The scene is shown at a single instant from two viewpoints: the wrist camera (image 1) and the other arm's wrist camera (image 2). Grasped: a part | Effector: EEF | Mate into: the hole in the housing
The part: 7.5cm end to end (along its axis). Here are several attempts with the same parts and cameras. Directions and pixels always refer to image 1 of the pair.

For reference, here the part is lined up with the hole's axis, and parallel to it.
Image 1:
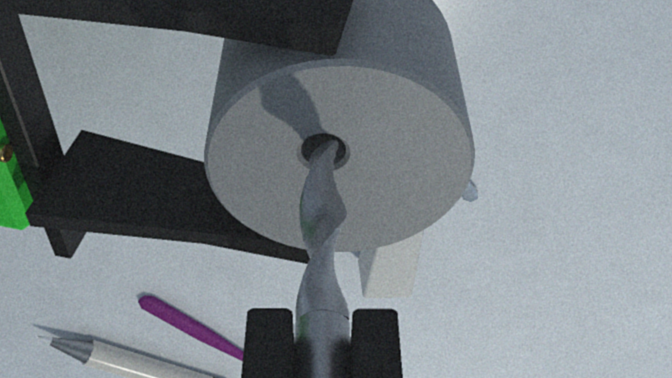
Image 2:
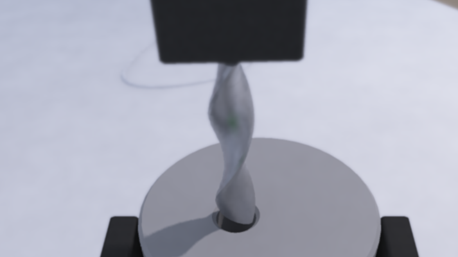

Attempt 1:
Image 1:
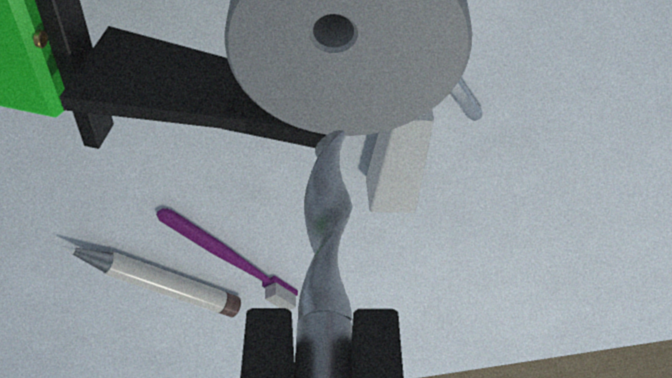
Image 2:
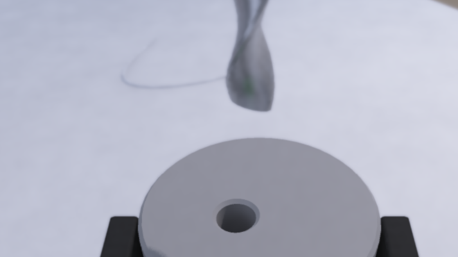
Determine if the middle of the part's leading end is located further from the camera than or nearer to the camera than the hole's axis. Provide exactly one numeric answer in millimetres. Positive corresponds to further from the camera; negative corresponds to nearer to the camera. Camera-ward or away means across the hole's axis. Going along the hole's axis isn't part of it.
+3.9
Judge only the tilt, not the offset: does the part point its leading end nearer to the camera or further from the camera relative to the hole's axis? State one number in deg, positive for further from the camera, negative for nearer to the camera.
0
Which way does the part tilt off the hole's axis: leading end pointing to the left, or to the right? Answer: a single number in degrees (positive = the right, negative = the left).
0
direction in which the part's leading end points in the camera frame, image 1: [0.02, -0.78, 0.62]

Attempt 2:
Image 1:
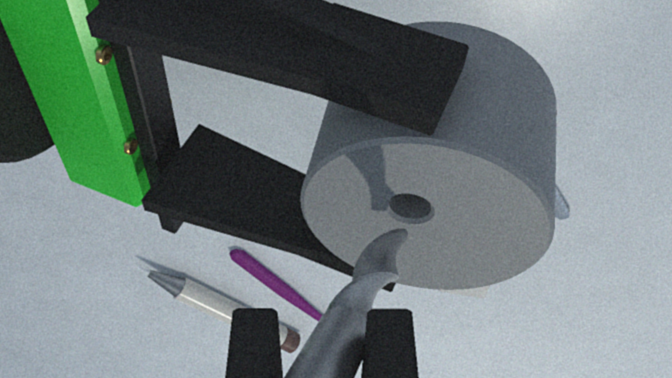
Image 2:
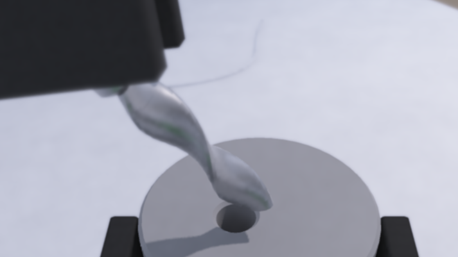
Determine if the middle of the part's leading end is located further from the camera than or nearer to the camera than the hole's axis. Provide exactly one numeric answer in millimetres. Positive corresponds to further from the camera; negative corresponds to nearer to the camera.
+5.2
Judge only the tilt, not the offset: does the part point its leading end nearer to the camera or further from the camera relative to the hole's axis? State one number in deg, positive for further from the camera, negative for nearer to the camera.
+34
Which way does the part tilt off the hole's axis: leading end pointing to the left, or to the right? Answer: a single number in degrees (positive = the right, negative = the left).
+7
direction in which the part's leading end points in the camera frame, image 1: [0.28, -0.30, 0.91]

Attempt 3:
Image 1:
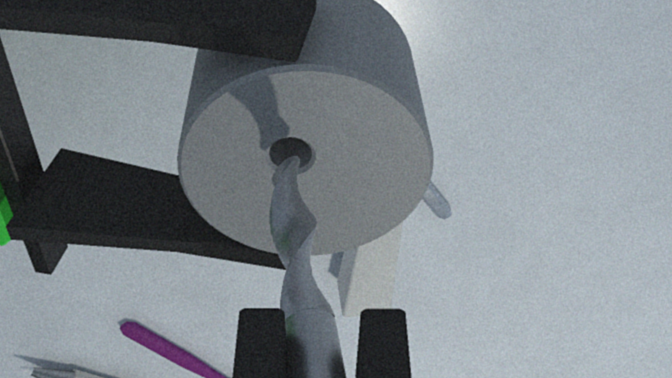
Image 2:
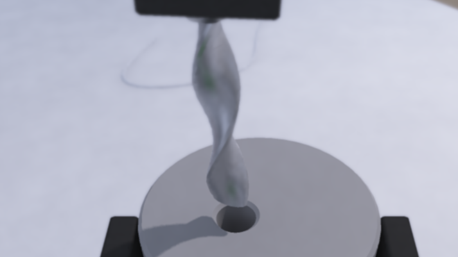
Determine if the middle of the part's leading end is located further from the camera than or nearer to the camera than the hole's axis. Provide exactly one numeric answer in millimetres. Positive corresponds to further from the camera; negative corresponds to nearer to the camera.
-1.2
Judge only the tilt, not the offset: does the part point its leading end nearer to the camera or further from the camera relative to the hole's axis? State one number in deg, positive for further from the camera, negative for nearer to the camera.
+3
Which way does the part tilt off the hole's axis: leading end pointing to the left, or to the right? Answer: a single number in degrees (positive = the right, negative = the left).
-6
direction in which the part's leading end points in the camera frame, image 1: [-0.14, -0.66, 0.74]
